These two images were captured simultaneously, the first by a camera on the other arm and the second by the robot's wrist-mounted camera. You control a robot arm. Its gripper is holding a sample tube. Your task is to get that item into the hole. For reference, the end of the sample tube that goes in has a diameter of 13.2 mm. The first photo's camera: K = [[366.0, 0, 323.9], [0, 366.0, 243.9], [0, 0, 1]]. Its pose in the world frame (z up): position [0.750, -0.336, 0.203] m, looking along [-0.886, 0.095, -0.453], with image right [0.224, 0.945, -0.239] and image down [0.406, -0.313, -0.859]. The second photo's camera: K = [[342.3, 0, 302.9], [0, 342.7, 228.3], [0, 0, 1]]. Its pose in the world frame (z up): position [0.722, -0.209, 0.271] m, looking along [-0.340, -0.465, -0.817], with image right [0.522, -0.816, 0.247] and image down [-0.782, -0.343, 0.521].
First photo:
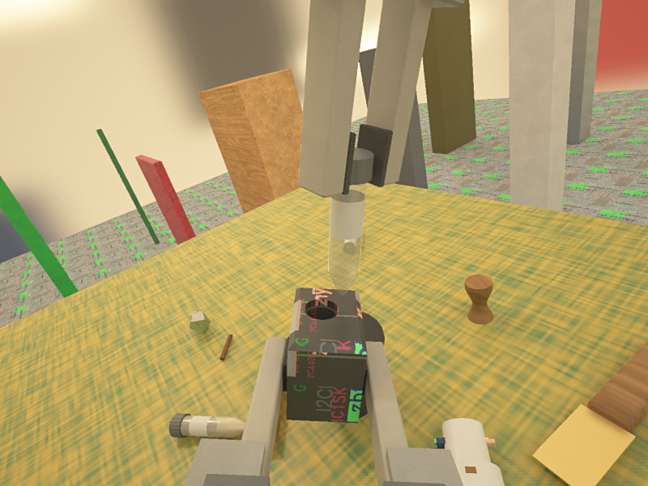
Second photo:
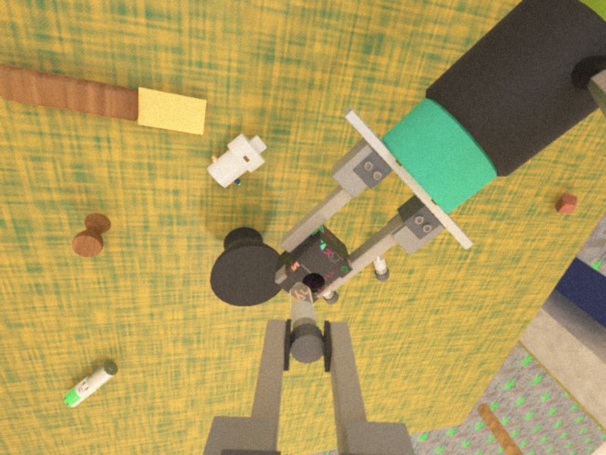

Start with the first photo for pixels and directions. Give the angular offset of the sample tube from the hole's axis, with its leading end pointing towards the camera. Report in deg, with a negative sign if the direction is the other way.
-4

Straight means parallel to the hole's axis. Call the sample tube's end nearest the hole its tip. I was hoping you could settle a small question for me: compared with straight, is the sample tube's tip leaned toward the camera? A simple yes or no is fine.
No

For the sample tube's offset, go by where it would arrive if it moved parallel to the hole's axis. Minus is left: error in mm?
8.5 mm

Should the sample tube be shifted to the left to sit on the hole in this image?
Yes

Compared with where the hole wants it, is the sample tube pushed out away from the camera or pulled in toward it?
Pushed out

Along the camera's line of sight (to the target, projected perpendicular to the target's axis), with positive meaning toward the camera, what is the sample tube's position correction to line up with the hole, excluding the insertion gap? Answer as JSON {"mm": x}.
{"mm": 5.5}
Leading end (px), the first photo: (342, 292)
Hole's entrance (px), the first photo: (321, 309)
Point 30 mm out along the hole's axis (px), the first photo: (325, 246)
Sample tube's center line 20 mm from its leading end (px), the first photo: (344, 253)
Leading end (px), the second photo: (298, 284)
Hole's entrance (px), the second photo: (313, 283)
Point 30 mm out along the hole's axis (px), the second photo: (315, 310)
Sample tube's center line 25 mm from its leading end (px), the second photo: (301, 305)
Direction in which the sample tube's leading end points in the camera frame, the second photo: [-0.08, -0.35, 0.93]
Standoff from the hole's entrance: 5.5 mm
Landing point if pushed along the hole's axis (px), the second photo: (298, 279)
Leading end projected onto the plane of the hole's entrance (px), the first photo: (341, 303)

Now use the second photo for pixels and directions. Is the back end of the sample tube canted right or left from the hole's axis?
Right
